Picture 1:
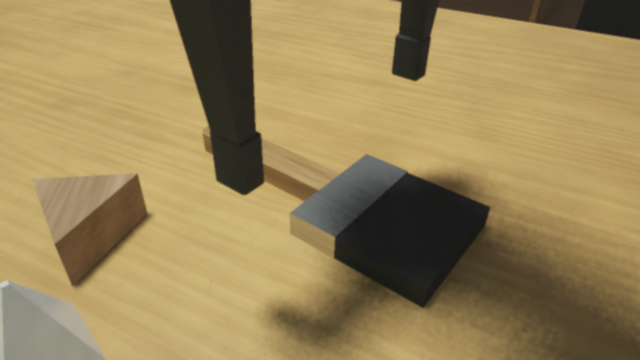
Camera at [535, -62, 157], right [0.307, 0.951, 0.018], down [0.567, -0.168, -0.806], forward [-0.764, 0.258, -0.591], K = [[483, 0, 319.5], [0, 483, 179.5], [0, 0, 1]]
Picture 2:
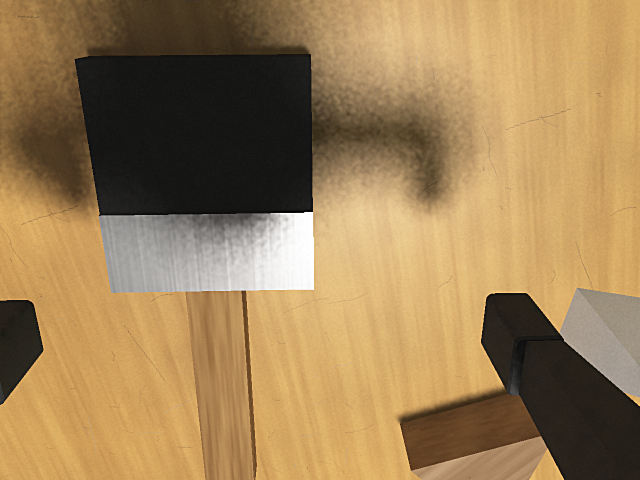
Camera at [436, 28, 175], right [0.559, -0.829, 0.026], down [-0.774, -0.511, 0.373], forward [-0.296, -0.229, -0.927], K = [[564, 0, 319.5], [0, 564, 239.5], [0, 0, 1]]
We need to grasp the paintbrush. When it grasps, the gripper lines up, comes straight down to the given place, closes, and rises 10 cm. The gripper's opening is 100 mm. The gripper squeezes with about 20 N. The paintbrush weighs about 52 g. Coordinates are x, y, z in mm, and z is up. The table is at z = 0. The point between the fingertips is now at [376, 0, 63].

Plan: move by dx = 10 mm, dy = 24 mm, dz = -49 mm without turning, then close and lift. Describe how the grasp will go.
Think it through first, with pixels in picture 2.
Open fingertips: [49, 173] and [393, 169]
Their height above the table: 14 mm
Way in: clear.
Between the pads: nothing. They close 2 mm short of it.
Answer: The fingers miss it, and close on air.

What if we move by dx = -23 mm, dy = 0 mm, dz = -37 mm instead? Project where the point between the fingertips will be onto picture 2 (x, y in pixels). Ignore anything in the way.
[230, 316]

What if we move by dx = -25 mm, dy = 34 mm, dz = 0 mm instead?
[75, 332]

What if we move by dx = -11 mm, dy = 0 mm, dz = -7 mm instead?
[241, 340]
